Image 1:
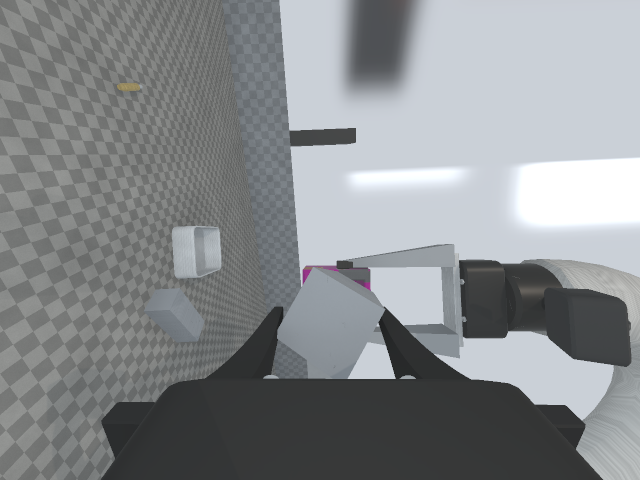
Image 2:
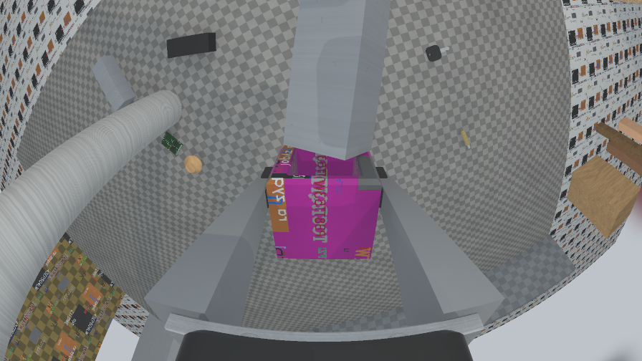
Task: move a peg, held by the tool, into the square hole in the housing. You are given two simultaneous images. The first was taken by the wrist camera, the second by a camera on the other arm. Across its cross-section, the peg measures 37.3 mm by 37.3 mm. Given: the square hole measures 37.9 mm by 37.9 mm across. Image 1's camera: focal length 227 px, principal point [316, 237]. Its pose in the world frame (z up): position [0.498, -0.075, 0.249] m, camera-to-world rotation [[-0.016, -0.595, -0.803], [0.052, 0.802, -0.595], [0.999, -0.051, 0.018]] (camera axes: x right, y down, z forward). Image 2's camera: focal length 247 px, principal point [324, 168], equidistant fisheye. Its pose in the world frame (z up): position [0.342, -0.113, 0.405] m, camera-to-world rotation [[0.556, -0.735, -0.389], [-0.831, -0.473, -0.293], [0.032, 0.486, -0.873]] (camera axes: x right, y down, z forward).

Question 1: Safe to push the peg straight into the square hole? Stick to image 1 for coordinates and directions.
No. Tilt the peg's rear end 10° right and 7° down in the image, pivoting on its tip. Twist it 30° counterclockwise, as seen from its rear end. Move the peg 2.7 mm down in the image. Then push it straight in.

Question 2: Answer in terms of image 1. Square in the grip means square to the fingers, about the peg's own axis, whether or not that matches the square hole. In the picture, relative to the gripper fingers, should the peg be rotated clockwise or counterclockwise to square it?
It should be rotated counterclockwise.

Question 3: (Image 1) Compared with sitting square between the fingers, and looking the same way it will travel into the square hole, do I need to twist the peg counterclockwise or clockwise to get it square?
counterclockwise
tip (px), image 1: [345, 299]
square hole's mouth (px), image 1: [344, 300]
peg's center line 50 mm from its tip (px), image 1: [339, 306]
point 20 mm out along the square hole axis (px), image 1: [346, 306]
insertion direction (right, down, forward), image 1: [0.02, 0.05, 1.00]
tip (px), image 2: [329, 147]
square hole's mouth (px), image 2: [324, 159]
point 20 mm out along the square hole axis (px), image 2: [324, 126]
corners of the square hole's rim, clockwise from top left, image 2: [296, 146], [354, 147], [361, 174], [287, 174]
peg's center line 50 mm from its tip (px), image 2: [340, 59]
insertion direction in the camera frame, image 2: [0.00, 0.89, 0.45]
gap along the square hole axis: 7.4 mm
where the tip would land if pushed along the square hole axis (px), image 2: [329, 159]
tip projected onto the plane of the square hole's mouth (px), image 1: [344, 297]

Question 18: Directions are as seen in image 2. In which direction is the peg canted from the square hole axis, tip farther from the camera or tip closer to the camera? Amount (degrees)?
closer, 10°

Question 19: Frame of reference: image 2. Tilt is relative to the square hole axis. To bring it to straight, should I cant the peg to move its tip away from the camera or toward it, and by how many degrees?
Tip away from the camera, 10°
